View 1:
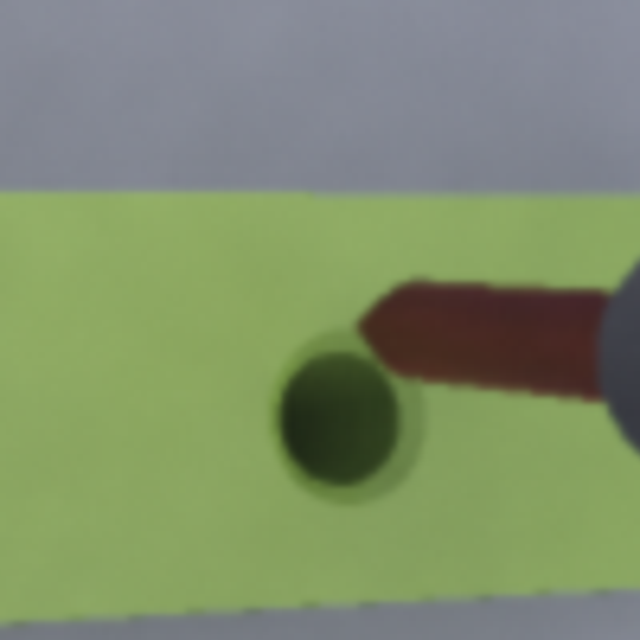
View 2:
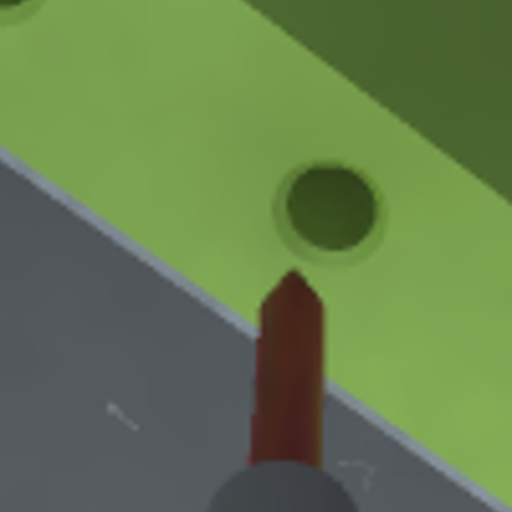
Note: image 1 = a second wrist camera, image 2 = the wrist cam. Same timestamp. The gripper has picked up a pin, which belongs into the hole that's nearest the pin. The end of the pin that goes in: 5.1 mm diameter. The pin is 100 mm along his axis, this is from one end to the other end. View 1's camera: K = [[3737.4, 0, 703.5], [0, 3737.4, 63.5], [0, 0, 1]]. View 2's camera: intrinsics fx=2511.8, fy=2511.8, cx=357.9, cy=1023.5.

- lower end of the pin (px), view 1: (361, 325)
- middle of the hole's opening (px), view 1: (348, 417)
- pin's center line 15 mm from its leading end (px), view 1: (476, 335)
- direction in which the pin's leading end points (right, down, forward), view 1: [-0.45, 0.03, 0.89]
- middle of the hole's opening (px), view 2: (329, 214)
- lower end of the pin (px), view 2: (294, 272)
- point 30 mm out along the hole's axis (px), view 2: (266, 413)
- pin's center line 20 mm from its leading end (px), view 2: (289, 392)
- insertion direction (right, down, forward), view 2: [0.14, -0.69, 0.71]
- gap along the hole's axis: 2.3 mm
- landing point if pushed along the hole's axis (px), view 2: (298, 258)
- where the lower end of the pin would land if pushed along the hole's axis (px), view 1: (341, 329)
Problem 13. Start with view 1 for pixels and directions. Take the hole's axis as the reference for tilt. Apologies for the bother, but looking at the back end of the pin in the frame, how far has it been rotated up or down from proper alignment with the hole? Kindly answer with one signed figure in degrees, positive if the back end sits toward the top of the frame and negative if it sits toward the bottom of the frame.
-6°
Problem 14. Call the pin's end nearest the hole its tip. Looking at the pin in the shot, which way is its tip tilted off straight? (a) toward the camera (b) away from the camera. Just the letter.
b
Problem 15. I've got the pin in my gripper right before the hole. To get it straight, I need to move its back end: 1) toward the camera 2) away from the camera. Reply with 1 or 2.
2
